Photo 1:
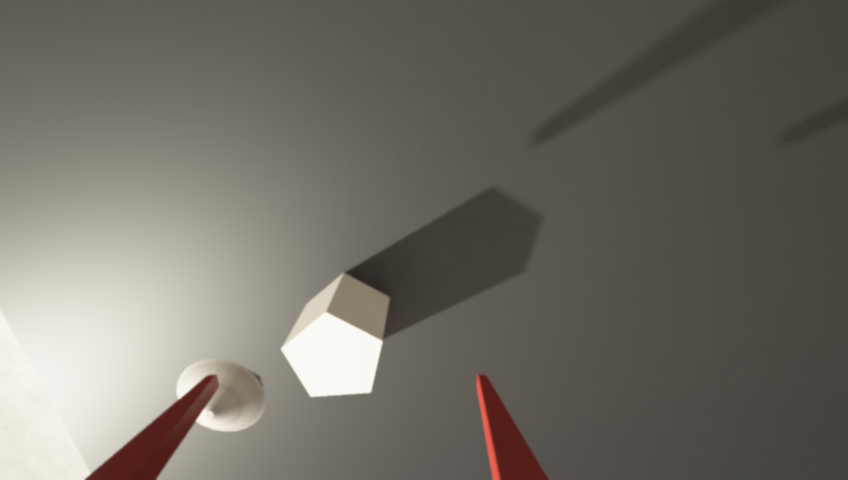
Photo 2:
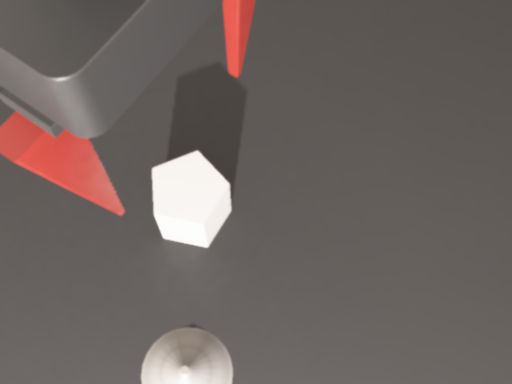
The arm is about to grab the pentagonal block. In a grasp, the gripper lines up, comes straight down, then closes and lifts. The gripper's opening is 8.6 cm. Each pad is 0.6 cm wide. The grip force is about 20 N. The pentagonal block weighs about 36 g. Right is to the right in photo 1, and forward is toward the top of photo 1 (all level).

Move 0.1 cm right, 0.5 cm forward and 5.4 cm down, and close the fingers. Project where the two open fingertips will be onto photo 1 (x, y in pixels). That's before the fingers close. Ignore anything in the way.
(274, 293) and (465, 293)

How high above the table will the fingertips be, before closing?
1.0 cm

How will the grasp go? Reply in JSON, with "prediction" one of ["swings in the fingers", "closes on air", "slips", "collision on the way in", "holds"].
{"prediction": "slips"}
